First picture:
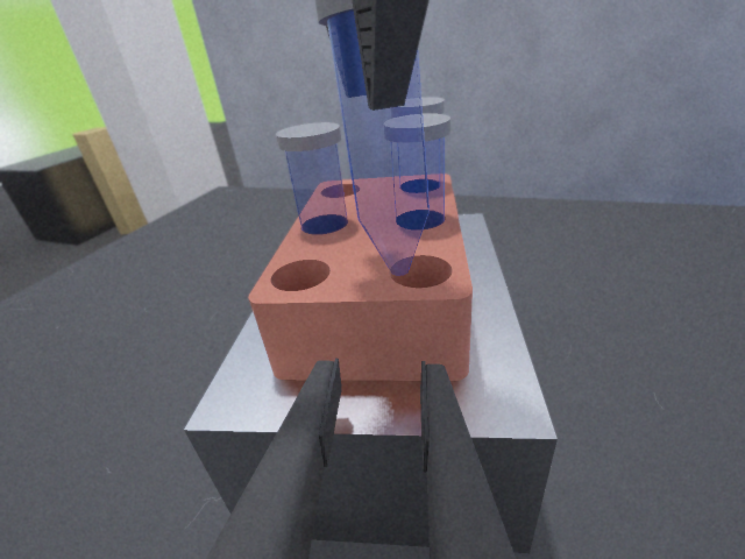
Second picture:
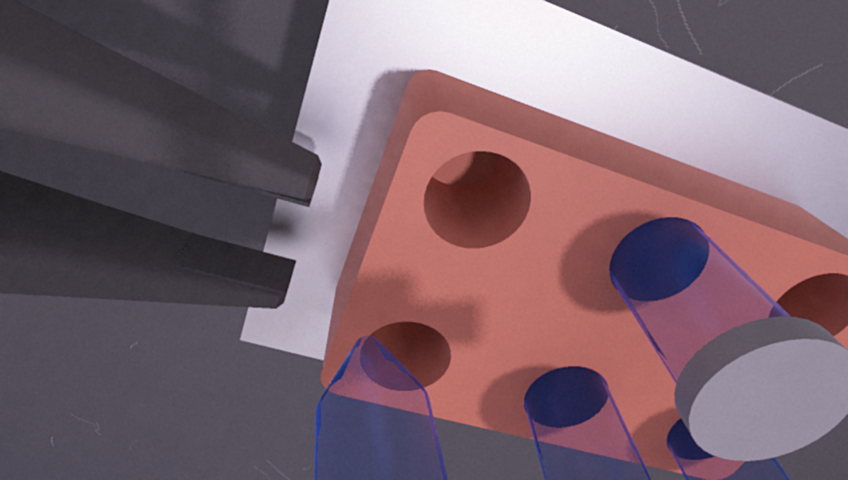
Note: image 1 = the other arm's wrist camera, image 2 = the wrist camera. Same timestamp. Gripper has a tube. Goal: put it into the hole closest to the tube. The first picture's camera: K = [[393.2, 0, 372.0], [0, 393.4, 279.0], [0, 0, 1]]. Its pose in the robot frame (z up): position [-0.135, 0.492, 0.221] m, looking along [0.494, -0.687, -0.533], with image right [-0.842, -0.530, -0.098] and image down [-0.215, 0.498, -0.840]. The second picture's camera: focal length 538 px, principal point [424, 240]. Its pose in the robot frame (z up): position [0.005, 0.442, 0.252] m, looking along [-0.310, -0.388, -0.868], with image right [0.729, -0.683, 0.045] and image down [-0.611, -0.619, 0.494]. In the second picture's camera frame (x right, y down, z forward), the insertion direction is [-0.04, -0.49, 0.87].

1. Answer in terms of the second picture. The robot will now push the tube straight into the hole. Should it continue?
No. Swing the tube's tail end 7° left, pivoting on its tip. Move the tube 10.8 mm right and 11.5 mm to the far side. Then slide it straight in.
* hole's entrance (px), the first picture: [420, 270]
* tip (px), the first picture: [400, 272]
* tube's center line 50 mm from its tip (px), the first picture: [384, 138]
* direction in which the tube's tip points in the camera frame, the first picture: [0.13, 0.89, 0.44]
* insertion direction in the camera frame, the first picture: [0.10, 0.84, 0.53]
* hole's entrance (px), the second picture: [405, 357]
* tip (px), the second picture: [366, 345]
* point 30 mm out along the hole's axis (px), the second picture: [407, 442]
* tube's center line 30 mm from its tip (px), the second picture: [376, 434]
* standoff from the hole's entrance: 8.1 mm
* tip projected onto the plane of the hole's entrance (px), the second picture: [368, 326]
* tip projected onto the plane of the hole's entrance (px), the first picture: [401, 289]
